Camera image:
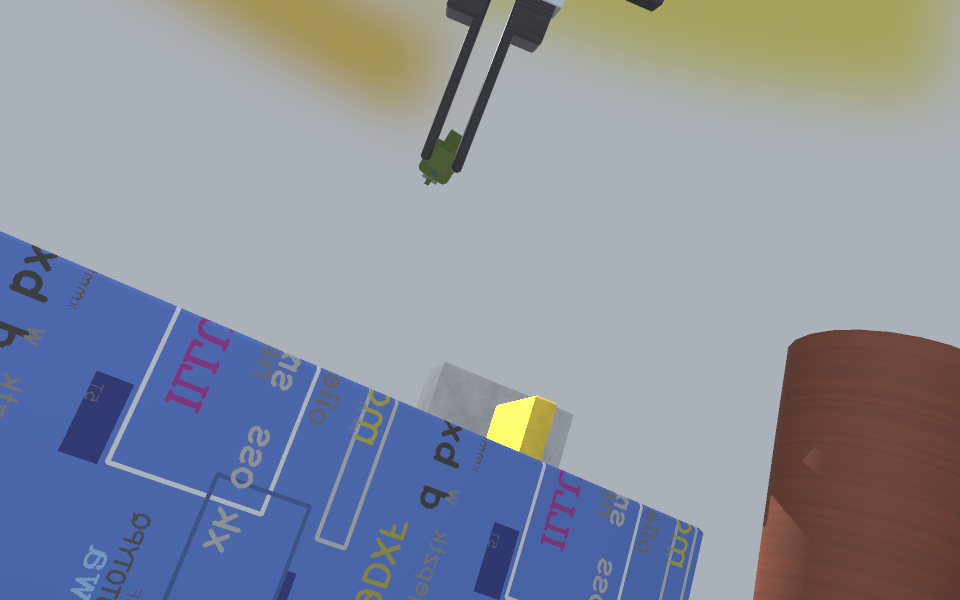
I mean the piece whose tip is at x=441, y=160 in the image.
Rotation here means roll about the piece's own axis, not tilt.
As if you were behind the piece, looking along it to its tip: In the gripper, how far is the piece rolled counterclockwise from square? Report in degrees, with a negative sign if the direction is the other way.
11
